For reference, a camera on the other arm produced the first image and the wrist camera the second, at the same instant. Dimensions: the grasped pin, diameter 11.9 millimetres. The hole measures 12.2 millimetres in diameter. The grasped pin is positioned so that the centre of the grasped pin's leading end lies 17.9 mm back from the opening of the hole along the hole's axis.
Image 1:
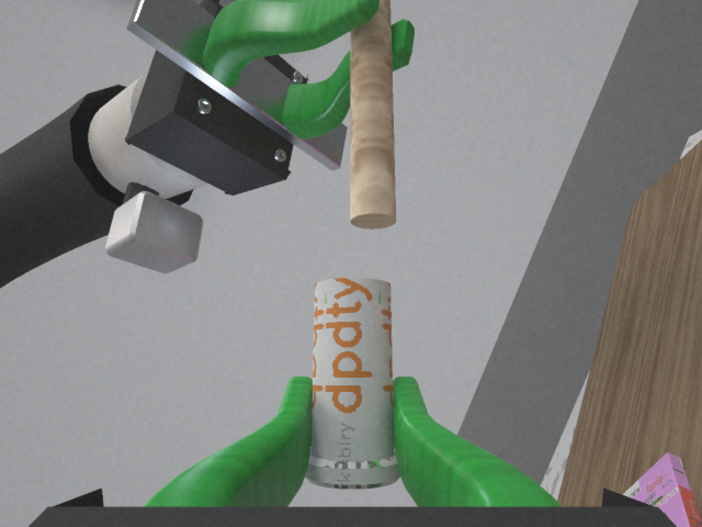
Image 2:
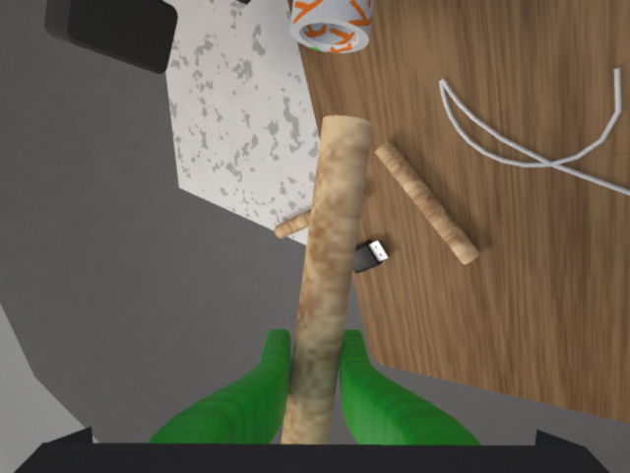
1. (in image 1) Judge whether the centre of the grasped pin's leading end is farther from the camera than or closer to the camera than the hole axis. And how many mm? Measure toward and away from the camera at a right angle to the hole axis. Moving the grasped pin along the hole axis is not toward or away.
4.7 mm farther
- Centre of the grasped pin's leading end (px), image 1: (373, 221)
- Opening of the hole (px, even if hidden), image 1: (352, 285)
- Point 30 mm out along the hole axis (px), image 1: (352, 170)
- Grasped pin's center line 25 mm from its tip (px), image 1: (372, 135)
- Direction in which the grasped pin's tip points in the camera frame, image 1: [0.00, 0.97, -0.25]
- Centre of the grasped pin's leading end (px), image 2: (347, 122)
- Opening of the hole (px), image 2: (329, 37)
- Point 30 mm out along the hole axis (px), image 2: (312, 169)
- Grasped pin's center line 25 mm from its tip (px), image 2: (333, 227)
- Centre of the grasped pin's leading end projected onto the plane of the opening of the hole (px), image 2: (358, 43)
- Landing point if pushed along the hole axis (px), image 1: (374, 289)
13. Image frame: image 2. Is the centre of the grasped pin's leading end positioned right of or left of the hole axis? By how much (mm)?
6.9 mm right
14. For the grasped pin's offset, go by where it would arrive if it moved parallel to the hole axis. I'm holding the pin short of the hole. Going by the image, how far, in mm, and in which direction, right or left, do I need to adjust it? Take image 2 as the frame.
6.9 mm, left
